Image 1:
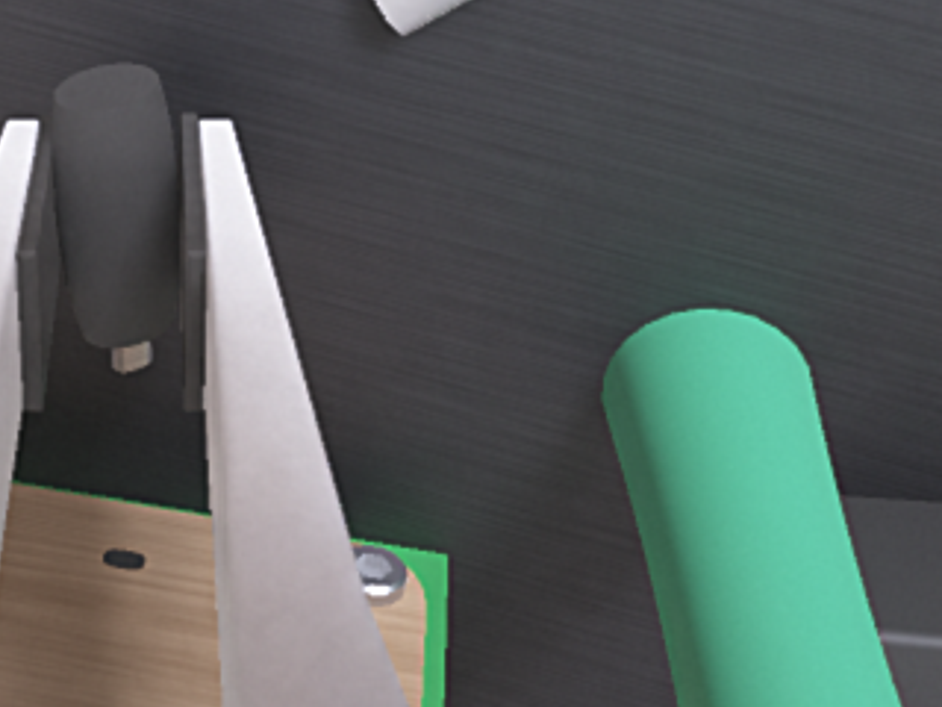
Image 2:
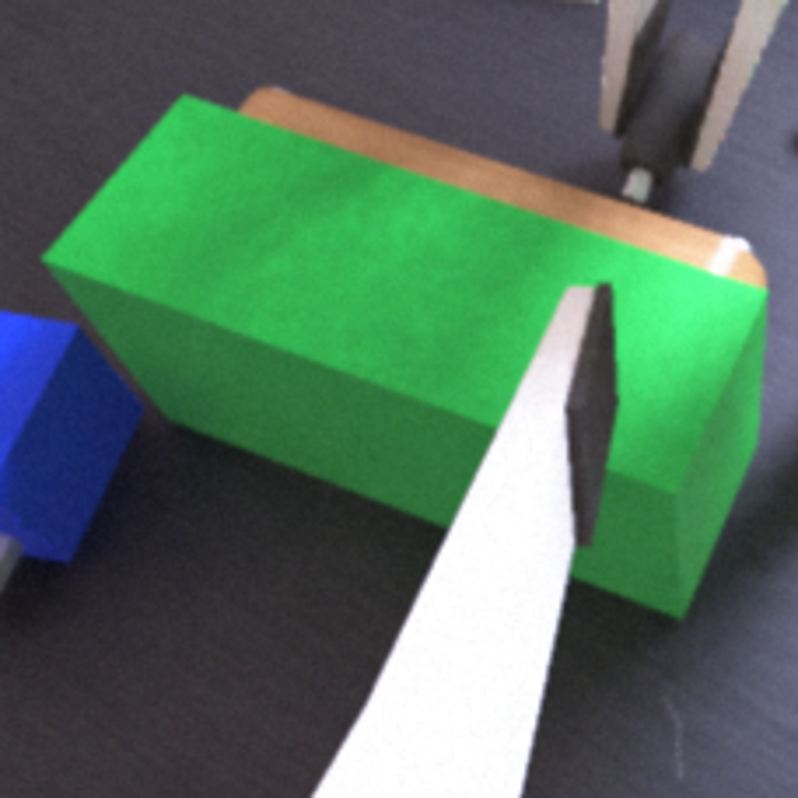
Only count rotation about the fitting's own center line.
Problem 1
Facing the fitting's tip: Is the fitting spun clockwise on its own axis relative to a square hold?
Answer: Yes
